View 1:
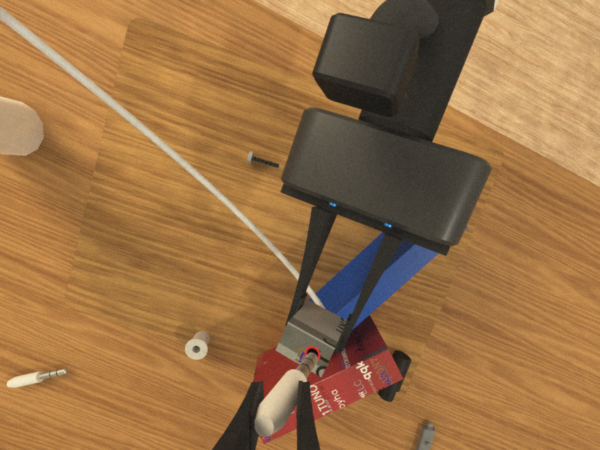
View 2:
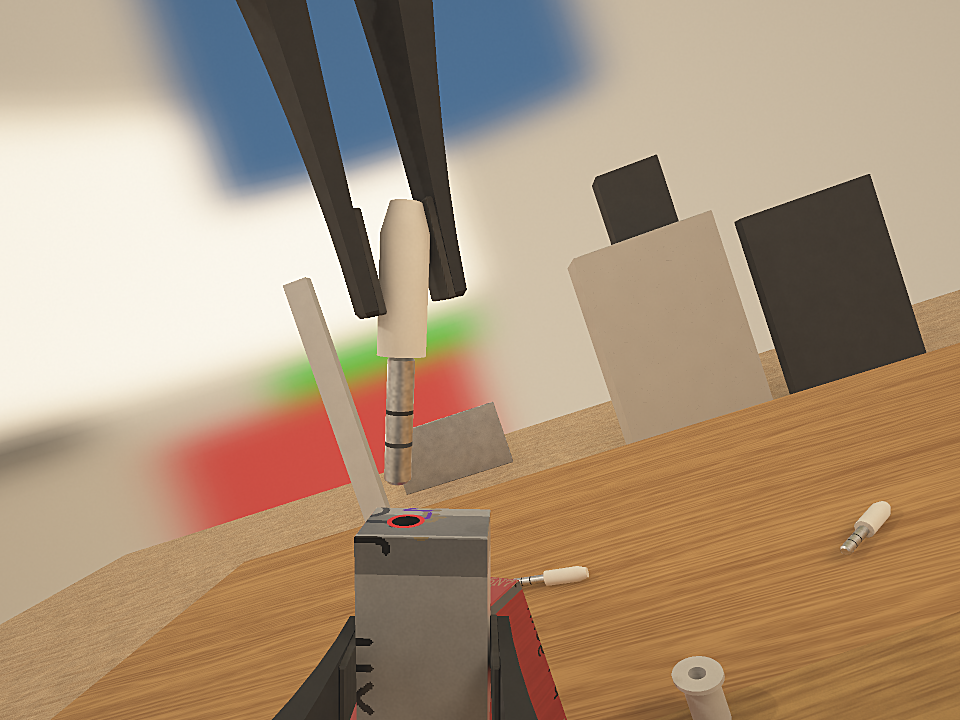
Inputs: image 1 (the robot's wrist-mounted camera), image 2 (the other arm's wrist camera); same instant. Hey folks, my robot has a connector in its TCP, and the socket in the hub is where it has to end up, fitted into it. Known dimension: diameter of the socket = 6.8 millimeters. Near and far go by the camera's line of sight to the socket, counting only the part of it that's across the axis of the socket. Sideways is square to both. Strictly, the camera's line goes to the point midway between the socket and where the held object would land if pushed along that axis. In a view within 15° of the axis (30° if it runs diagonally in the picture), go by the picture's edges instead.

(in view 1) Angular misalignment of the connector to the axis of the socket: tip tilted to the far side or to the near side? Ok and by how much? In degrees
Far side, 2°
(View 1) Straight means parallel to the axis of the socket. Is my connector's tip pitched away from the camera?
Yes.
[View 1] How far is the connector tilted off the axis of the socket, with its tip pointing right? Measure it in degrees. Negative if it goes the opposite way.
3
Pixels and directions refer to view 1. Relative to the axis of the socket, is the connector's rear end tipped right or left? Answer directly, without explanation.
Left
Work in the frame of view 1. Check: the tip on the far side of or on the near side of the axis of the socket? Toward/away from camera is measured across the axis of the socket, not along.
Near side
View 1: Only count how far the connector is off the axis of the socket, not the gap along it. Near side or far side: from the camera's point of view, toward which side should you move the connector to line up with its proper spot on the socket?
Far side
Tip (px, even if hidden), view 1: [312, 357]
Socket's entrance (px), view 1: [312, 354]
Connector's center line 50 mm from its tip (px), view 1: [278, 404]
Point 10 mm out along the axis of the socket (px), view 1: [308, 361]
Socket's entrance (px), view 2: [405, 521]
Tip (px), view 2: [397, 482]
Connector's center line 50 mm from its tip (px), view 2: [404, 267]
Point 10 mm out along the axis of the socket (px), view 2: [405, 480]
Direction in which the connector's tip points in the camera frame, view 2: [-0.05, 0.99, 0.10]
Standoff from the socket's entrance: 11 mm
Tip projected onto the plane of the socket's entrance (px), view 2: [397, 526]
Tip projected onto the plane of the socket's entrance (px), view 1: [316, 349]
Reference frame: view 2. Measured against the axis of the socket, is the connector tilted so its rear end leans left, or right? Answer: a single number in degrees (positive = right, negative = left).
2
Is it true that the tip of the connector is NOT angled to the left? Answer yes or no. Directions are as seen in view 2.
no
